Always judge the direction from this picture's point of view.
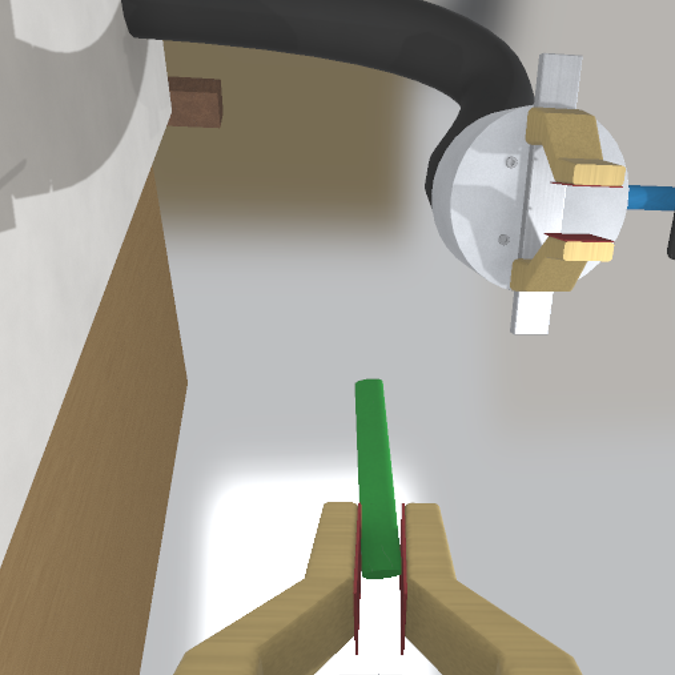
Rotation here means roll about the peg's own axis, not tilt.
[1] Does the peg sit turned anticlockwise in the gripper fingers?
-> Yes
